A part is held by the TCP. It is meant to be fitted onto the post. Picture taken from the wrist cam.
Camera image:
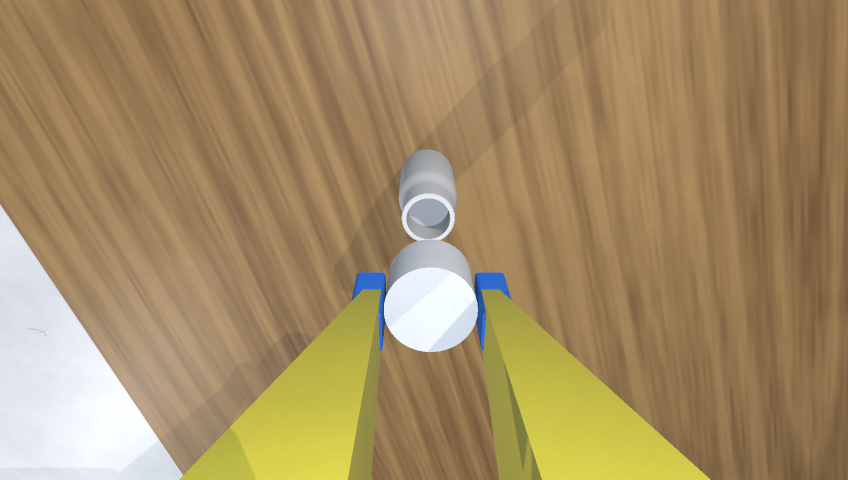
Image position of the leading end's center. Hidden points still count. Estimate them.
(429, 277)
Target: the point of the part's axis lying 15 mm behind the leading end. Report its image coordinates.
(430, 299)
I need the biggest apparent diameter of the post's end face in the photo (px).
51 px
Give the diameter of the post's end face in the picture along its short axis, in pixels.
47 px
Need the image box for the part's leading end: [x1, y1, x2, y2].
[389, 239, 470, 314]
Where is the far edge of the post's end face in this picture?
(429, 242)
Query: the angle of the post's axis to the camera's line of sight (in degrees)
22°
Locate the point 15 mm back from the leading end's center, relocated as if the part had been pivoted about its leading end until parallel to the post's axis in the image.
(430, 303)
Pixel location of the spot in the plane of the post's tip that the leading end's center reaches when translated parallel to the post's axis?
(428, 223)
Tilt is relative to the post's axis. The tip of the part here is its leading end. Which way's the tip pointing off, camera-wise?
Away from the camera.
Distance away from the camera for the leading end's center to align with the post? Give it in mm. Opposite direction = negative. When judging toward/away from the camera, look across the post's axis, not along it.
-1.9
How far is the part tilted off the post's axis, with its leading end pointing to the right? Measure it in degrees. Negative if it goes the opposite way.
0
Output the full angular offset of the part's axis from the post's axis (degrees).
5°
